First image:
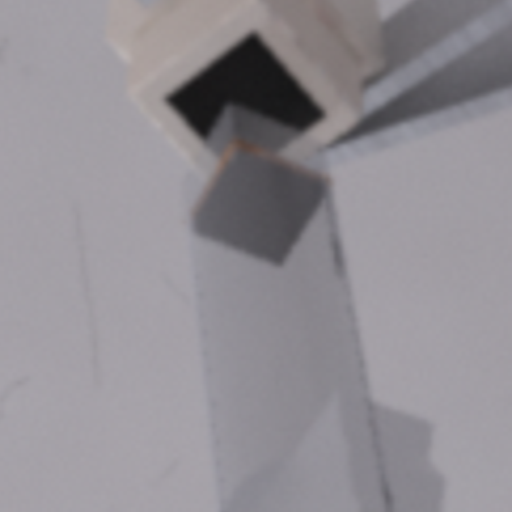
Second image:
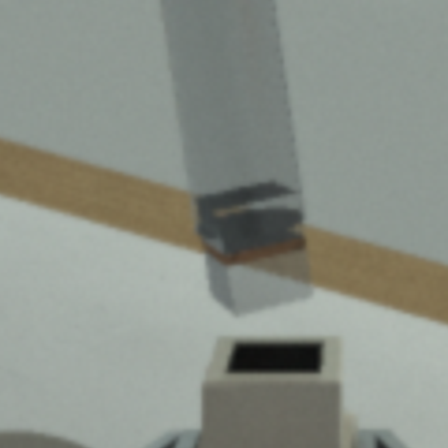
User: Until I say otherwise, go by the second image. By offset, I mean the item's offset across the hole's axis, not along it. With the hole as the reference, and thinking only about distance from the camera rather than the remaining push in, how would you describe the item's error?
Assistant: Further from the camera than the target
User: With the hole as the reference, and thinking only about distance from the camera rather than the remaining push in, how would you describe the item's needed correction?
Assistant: Closer to the camera
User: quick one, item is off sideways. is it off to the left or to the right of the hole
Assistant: to the left
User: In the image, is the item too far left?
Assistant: Yes
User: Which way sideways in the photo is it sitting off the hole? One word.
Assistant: left
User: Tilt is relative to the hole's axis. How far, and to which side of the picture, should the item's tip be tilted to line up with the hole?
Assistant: 8° to the left
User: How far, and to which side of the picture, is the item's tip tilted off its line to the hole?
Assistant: 8° to the right
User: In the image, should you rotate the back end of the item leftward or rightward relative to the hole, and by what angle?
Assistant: Rightward, 8°
